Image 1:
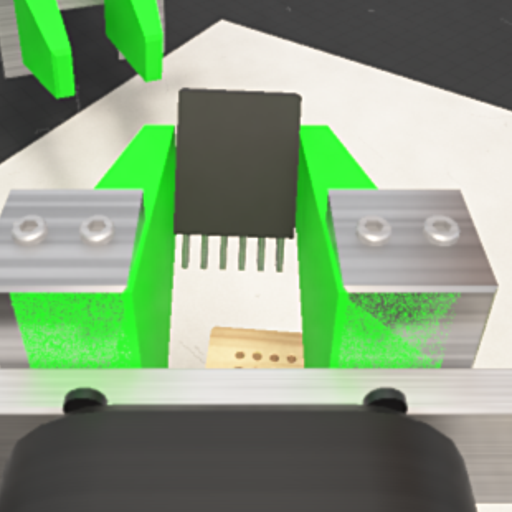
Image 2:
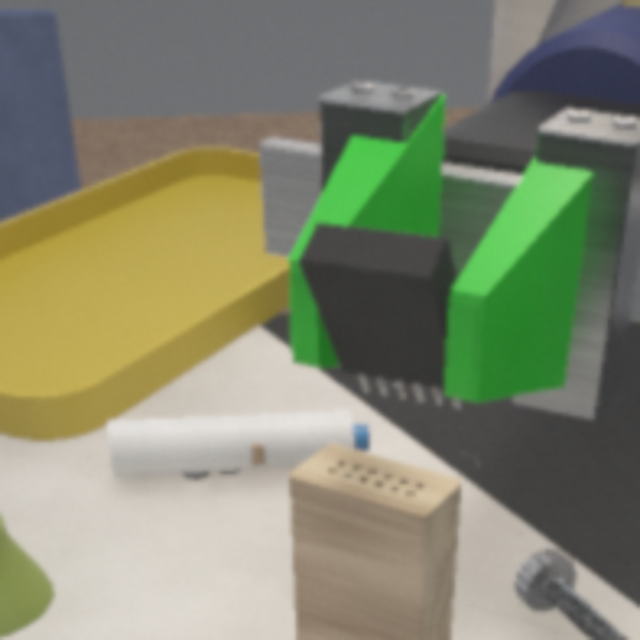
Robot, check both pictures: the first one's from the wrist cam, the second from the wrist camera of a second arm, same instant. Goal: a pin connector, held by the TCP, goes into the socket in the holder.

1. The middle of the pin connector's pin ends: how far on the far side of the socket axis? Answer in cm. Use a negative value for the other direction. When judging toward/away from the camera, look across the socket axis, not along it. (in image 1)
0.49
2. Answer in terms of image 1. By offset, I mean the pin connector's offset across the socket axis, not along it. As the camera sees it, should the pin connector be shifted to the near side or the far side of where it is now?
the near side
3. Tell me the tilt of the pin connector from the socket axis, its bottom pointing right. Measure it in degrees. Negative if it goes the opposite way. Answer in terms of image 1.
-1
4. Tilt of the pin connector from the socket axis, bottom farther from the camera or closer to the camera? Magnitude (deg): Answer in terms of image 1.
closer, 30°
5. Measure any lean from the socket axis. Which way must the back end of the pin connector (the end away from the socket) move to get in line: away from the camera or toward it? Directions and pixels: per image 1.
Toward it
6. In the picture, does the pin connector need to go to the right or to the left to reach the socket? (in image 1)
It needs to go to the right.
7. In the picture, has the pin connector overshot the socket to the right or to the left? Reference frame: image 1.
It has overshot to the left.
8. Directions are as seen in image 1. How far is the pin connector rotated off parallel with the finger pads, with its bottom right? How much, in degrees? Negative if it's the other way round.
-3
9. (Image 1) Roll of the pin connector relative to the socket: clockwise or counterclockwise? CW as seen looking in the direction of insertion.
counterclockwise
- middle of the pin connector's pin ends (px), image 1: [232, 266]
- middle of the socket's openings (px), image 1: [282, 365]
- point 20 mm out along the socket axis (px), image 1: [286, 298]
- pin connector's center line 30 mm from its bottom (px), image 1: [239, 107]
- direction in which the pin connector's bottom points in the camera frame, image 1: [-0.04, 1.00, 0.08]
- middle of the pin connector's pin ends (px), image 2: [415, 389]
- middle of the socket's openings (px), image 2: [375, 477]
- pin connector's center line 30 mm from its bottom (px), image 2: [376, 263]
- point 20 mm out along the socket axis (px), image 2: [376, 380]
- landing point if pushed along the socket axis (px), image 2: [411, 501]
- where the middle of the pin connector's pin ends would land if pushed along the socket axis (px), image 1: [232, 342]
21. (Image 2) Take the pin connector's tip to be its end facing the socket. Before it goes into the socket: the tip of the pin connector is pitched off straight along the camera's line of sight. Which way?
Away from the lens
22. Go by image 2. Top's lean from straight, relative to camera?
27° toward the camera.
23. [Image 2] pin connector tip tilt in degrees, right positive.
14
